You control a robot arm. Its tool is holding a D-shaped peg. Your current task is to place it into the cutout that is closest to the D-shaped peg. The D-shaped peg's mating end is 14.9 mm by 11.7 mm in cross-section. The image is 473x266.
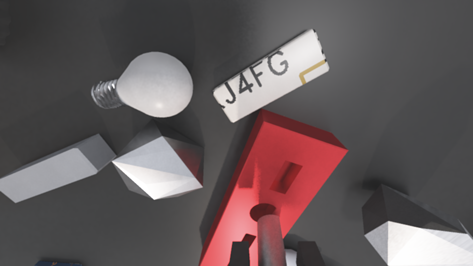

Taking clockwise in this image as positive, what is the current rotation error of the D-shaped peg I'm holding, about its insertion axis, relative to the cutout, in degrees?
-23°
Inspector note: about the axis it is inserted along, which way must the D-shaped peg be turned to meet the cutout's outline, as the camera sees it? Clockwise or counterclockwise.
clockwise
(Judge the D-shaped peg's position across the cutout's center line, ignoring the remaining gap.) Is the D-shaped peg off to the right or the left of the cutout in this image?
The right
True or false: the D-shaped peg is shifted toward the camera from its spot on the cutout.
False
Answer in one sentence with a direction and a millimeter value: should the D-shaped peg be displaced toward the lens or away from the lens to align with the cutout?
It should be displaced 4.4 mm toward the lens.
